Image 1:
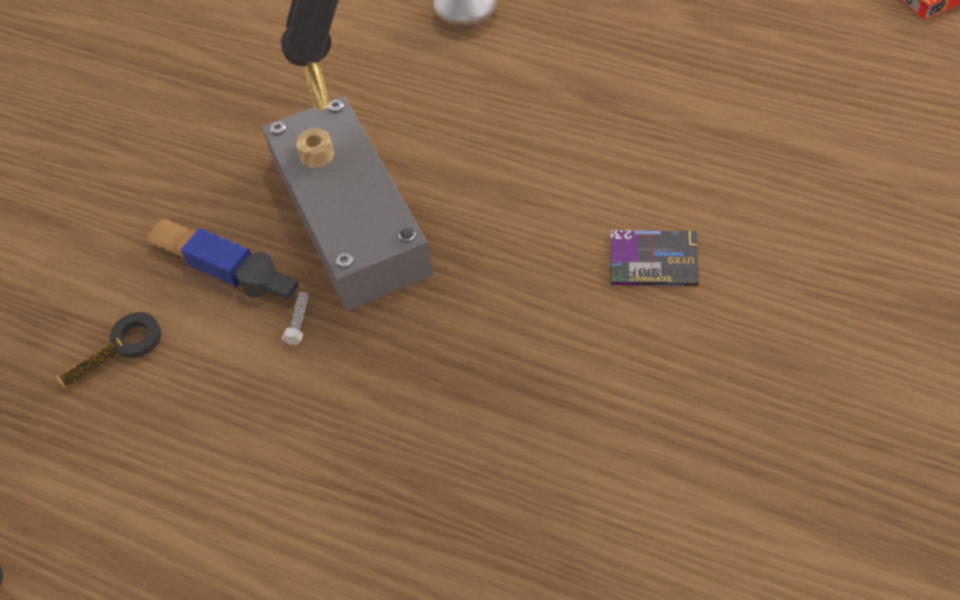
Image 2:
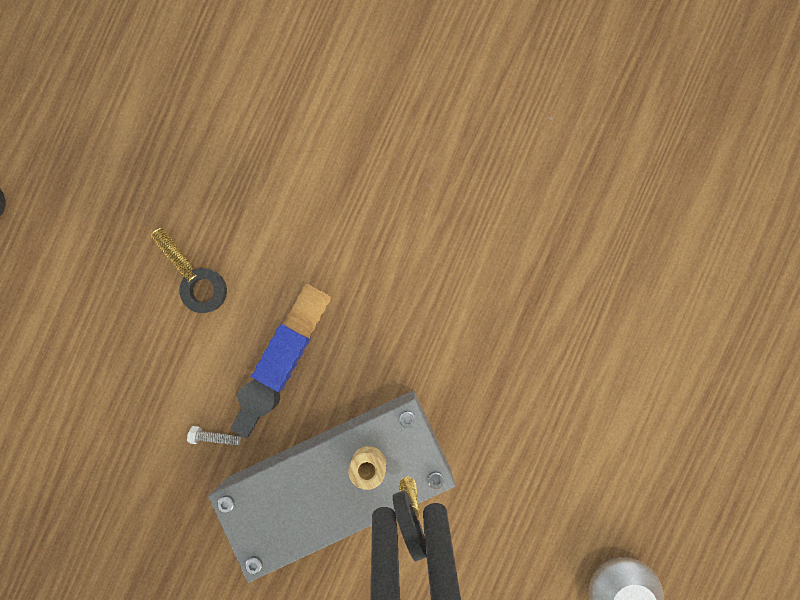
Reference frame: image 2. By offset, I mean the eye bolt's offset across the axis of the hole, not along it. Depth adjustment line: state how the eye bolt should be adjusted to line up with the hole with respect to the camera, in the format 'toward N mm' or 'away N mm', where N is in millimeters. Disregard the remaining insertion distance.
toward 1.3 mm

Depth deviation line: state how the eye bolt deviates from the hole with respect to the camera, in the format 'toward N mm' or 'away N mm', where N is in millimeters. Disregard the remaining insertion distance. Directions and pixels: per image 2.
away 1.3 mm

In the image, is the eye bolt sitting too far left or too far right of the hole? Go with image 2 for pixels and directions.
Right

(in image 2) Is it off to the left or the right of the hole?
right

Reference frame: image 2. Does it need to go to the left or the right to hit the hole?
left
